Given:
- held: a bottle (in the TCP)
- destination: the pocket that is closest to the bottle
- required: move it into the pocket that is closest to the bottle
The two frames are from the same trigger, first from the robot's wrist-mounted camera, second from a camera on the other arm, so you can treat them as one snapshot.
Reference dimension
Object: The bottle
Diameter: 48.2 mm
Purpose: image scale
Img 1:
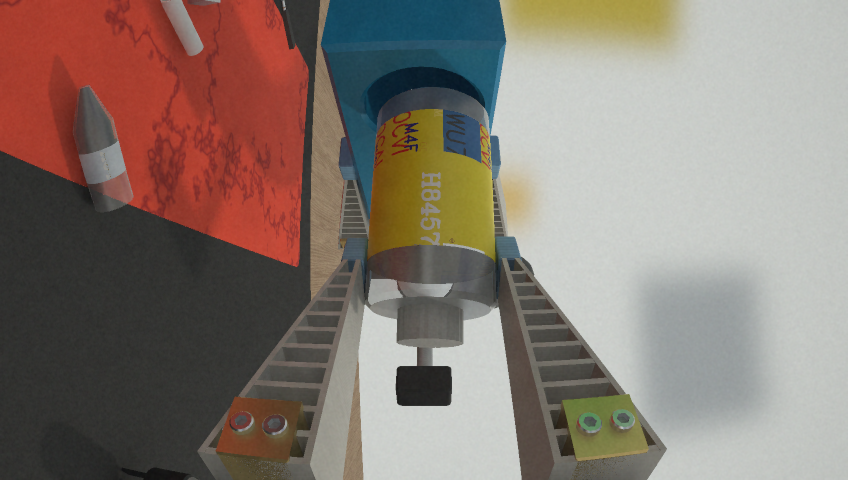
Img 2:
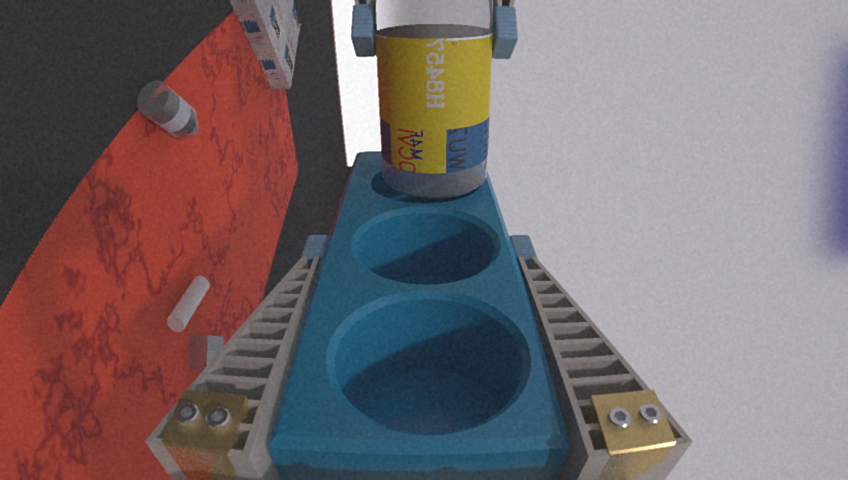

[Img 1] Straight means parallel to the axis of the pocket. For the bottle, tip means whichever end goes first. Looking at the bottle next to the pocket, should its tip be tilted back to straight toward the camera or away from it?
Its tip should be tilted back away from the camera.
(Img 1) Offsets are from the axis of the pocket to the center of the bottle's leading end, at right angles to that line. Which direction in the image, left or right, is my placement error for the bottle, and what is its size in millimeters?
Right, 5 mm
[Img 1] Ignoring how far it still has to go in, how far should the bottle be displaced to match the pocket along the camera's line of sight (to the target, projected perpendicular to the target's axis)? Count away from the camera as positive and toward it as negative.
-3 mm
